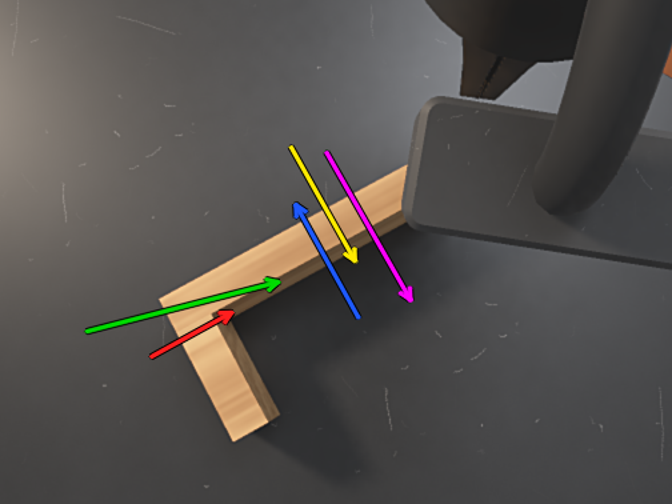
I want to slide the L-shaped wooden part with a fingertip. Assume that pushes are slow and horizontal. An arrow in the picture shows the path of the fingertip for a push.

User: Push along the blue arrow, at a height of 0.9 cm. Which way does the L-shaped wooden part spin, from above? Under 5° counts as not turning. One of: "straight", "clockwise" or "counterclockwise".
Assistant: counterclockwise

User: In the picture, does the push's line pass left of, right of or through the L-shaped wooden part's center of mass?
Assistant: Right of it

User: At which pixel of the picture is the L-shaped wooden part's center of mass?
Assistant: [301, 273]

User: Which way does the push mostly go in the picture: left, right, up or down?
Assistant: up
